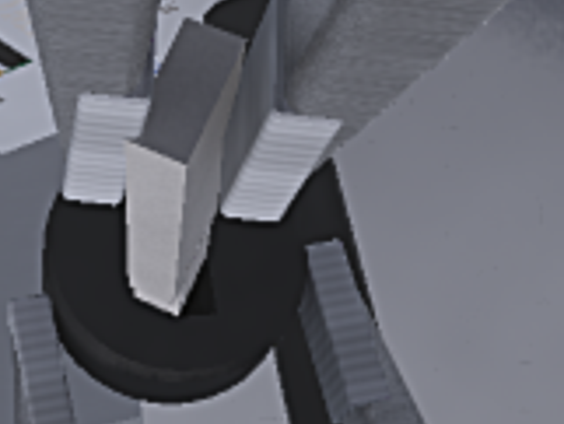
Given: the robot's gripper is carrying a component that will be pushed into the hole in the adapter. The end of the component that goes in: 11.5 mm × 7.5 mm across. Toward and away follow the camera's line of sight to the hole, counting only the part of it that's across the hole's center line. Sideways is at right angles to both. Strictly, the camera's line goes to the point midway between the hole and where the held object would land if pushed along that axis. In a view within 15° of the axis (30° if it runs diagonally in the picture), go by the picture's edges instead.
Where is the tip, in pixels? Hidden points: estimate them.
(170, 276)
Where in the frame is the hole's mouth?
(188, 281)
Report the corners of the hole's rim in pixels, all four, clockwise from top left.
(159, 250), (206, 246), (216, 313), (169, 317)
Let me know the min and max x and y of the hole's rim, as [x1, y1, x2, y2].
[159, 246, 216, 317]
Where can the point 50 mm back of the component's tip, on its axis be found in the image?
(179, 165)
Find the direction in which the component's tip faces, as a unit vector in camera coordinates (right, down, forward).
[0.12, 0.39, 0.91]
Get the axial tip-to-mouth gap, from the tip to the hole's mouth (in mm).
11.3 mm
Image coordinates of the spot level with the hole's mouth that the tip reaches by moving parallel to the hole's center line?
(164, 295)
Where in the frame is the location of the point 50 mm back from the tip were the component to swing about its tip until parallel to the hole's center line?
(211, 160)
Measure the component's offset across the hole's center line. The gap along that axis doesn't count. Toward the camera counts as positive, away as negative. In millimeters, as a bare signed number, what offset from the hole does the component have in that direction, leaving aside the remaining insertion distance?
3.9
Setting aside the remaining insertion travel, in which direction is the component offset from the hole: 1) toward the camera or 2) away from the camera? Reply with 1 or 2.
1
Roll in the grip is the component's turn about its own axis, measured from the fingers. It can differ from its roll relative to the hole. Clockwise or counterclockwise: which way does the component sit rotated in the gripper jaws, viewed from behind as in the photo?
Clockwise
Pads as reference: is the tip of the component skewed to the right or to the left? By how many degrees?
right, 6.7°
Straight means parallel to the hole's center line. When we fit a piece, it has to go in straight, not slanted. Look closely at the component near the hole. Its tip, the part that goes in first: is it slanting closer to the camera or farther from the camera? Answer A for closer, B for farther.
B
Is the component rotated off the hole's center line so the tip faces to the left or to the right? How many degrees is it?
right, 4.0°
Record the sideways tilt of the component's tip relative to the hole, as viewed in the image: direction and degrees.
Right, 4.0°
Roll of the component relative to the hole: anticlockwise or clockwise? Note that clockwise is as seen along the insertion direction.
clockwise
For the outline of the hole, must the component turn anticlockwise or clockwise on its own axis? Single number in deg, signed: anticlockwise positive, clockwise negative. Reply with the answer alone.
+31.6
